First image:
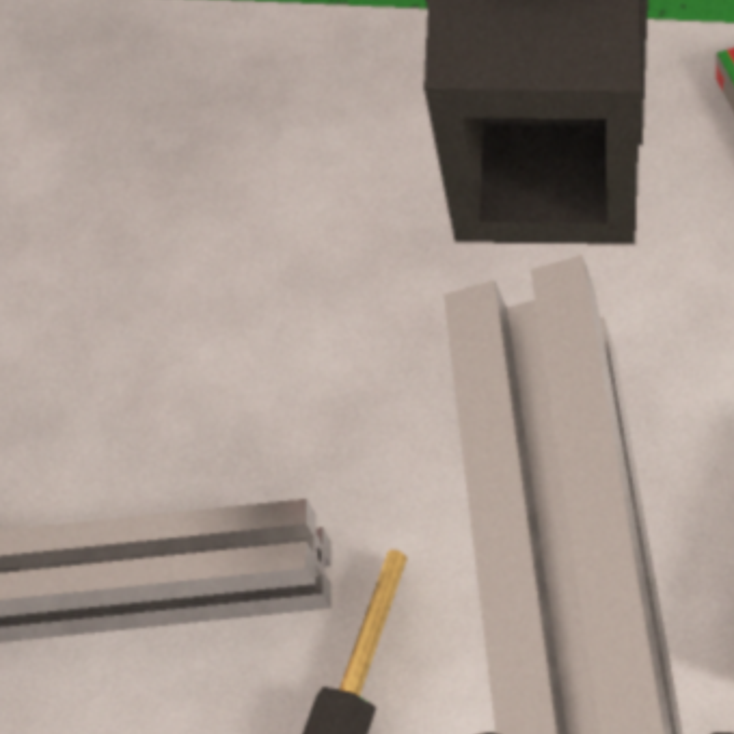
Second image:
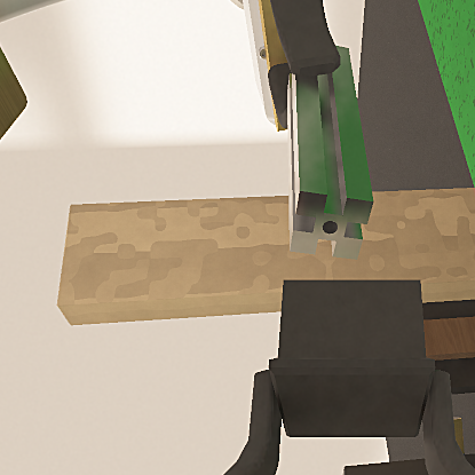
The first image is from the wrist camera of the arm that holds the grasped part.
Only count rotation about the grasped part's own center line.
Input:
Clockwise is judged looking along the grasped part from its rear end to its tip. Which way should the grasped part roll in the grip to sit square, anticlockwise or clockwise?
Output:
Clockwise
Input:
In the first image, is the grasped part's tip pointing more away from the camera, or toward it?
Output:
Away
